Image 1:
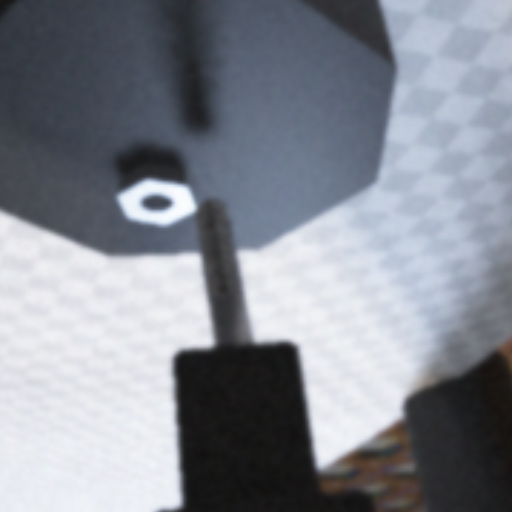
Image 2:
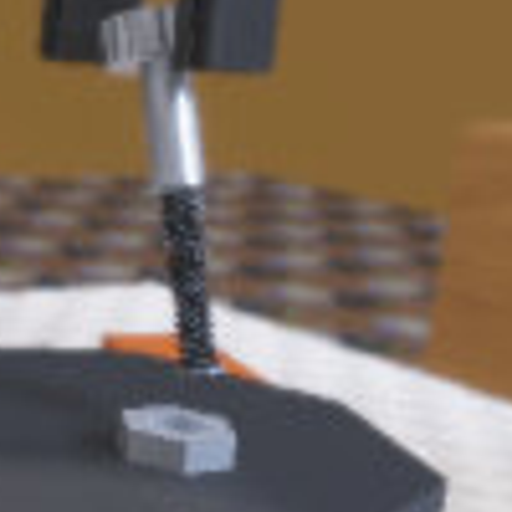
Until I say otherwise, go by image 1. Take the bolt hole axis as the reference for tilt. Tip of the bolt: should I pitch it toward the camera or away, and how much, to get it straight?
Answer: Toward, 18°
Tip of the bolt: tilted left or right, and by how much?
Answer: Left by 4°
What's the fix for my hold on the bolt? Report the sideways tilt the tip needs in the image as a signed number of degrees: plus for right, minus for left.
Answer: 4°
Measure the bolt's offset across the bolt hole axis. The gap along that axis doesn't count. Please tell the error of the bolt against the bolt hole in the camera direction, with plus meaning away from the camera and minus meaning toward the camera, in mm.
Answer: -3 mm
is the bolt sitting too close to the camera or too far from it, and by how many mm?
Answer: too close to the camera, 3 mm
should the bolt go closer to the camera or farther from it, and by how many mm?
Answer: farther from the camera, 3 mm
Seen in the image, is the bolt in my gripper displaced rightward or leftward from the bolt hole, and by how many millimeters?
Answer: Rightward, 9 mm
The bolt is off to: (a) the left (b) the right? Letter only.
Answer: b
